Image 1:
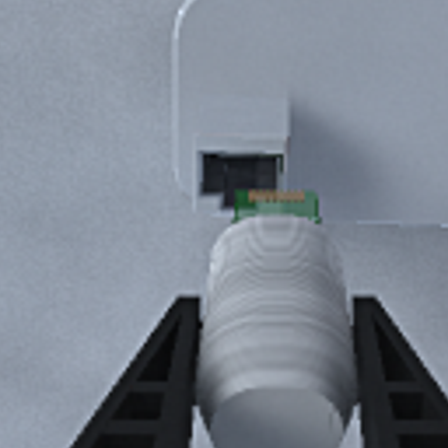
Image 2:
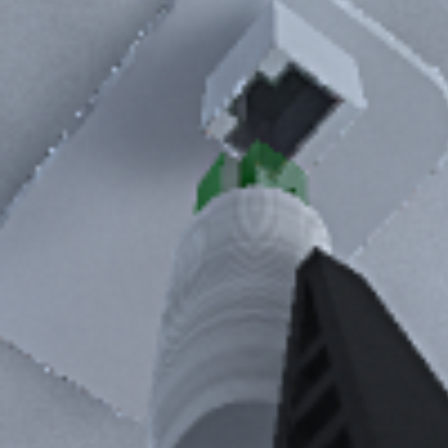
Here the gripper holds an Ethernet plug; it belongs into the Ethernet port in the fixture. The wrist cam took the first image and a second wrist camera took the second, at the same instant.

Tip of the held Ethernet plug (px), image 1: [276, 209]
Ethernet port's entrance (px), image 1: [240, 175]
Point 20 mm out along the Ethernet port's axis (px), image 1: [234, 238]
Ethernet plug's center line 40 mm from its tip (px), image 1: [276, 385]
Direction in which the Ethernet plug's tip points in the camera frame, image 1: [0.00, -0.42, 0.91]
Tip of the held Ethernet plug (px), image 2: [251, 192]
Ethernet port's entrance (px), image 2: [282, 120]
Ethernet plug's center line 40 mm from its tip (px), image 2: [246, 411]
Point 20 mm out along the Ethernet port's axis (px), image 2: [285, 194]
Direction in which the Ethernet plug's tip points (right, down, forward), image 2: [0.00, -0.42, 0.91]
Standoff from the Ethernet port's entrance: 11 mm
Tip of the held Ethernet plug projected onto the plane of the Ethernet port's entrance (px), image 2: [252, 153]
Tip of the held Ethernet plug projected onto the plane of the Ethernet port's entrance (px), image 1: [276, 178]

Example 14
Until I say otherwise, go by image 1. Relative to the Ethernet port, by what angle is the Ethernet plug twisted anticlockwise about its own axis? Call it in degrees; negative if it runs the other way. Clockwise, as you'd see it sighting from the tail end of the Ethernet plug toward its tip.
2.7

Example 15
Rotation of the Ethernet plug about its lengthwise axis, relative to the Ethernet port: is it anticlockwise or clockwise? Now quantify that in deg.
Anticlockwise, 2.7°

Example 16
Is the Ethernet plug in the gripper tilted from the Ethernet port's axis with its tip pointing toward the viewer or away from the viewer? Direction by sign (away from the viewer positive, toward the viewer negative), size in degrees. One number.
0.0

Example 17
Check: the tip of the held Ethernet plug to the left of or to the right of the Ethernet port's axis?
Right

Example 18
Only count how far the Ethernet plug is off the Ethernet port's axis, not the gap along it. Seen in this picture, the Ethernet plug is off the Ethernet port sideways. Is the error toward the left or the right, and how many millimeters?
Toward the right, 6 mm

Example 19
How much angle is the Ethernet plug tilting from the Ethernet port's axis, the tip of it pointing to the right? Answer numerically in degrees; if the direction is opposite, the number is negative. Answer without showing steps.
0.0

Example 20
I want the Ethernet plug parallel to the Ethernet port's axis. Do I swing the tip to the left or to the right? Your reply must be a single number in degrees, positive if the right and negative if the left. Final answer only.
0.0
